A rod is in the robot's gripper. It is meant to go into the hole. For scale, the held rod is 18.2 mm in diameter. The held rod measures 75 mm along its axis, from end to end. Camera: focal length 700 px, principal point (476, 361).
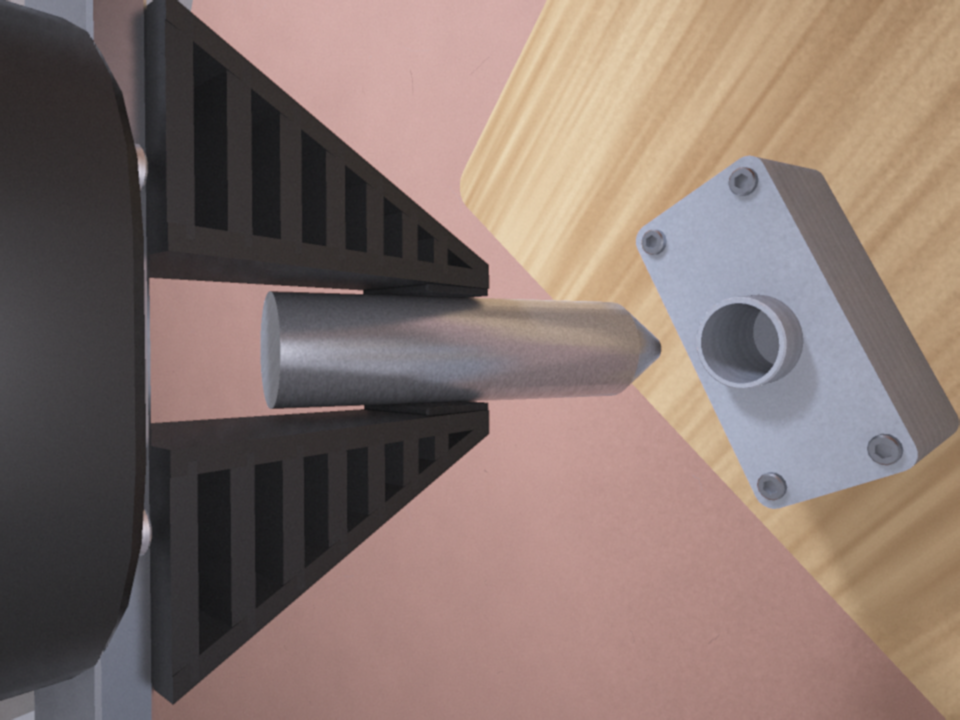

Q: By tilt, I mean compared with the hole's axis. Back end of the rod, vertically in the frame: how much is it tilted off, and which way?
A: 8°, up
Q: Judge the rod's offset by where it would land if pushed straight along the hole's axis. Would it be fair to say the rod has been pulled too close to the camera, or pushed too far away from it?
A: pushed
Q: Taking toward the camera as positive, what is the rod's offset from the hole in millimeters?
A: -2.8 mm
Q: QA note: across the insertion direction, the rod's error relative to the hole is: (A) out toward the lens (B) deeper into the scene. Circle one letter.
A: B
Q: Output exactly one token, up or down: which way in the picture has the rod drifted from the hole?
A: up
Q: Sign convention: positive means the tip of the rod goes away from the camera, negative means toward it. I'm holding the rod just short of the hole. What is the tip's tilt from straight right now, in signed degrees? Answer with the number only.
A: -18
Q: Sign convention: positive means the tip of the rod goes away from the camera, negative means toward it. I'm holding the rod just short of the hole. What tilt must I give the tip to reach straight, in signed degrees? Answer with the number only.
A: 18
